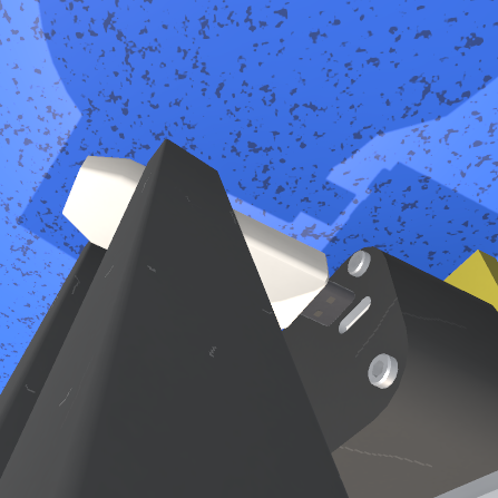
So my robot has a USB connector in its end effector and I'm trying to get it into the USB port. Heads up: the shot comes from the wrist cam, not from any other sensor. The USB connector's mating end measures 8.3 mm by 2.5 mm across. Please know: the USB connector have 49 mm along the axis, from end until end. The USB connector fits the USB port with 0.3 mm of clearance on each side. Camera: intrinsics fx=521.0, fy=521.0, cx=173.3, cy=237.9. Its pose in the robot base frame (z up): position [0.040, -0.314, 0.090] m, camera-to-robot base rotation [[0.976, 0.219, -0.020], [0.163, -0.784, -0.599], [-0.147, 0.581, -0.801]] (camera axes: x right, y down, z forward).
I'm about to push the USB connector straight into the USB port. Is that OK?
Yes. It's lined up and straight, so push it straight in.
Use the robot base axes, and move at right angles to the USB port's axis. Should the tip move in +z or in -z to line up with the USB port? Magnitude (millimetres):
0 mm
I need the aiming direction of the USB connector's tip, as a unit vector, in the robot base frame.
[0.96, -0.27, 0.00]
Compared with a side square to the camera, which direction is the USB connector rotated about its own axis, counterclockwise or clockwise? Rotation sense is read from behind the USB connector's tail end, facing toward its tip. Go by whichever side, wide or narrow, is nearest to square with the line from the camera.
Clockwise
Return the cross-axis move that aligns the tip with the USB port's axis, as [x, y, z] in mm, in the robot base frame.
[0.0, 0.1, -0.1]
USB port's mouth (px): (354, 315)
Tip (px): (340, 309)
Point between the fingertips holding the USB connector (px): (147, 209)
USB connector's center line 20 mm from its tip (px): (237, 261)
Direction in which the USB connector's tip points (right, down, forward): [0.90, 0.42, 0.14]
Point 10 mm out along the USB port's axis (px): (303, 291)
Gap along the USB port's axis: 3 mm
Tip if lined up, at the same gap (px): (340, 309)
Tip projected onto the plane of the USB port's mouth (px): (354, 316)
